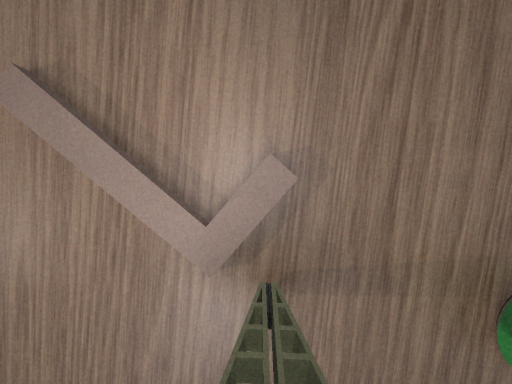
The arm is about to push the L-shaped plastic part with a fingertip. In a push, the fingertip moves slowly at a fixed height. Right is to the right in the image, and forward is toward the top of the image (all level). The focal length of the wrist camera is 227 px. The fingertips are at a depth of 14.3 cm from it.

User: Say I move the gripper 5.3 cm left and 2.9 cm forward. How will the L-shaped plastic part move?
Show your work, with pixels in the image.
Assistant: The push goes from [267, 290] to [182, 244].
In the image, it goes mostly left.
The center of mass is at [153, 181].
The push's line passes below the center of mass.
Pushing left, below the center of mass, turns it clockwise.
Answer: It slides, and turns clockwise by about 10° (seen from above).

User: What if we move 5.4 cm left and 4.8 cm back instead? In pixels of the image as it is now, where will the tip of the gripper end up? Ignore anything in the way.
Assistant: [183, 362]
